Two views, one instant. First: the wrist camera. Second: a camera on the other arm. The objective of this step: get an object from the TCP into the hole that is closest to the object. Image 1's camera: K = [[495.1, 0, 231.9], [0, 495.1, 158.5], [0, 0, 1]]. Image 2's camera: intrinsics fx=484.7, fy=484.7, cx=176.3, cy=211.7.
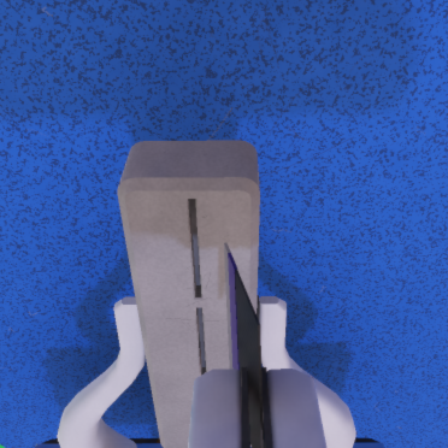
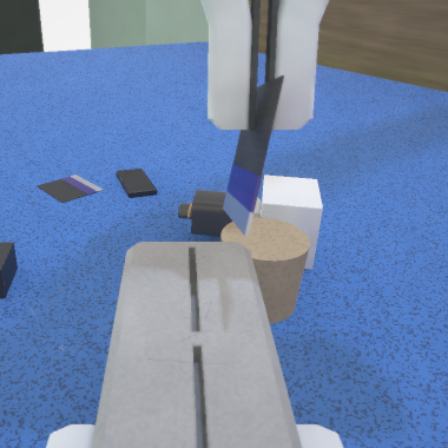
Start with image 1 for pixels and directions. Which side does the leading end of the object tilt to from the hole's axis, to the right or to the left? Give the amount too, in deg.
left, 10°

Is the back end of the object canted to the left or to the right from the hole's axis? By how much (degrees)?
right, 10°

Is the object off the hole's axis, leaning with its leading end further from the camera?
yes

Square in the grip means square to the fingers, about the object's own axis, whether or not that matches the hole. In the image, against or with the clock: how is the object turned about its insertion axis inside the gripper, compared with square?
against the clock

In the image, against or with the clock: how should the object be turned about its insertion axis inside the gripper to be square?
with the clock

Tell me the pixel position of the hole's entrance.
(195, 252)

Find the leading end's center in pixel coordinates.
(228, 309)

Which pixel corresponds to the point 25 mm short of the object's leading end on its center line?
(260, 405)

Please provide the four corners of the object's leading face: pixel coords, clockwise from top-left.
(223, 246), (227, 245), (232, 368), (229, 368)

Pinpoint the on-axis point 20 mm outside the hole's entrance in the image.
(188, 329)

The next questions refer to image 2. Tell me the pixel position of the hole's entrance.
(193, 283)

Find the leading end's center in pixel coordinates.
(233, 220)

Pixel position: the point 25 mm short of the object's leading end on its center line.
(263, 88)

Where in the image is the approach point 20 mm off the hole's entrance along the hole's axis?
(195, 194)

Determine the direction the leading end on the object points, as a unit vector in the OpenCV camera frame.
[-0.20, 0.97, 0.16]

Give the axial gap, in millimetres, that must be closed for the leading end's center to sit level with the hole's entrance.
15 mm

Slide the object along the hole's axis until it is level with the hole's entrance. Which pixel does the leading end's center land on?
(229, 285)

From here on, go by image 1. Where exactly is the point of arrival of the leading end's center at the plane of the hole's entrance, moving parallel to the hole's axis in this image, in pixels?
(228, 254)

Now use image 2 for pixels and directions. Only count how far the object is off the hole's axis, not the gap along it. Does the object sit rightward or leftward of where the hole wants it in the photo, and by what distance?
Rightward, 7 mm

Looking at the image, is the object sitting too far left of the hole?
No
